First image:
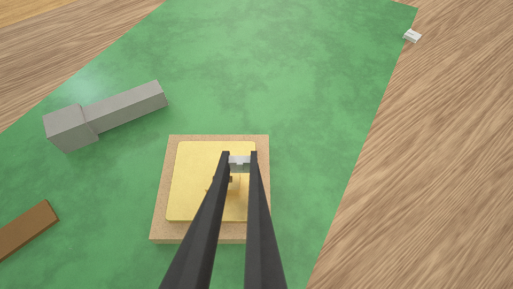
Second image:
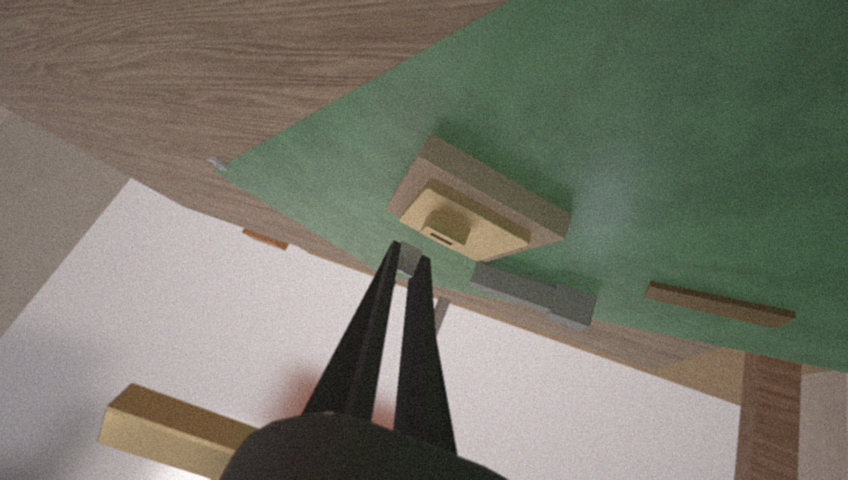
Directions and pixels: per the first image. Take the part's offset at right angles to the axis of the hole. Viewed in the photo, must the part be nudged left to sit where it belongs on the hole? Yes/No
Yes
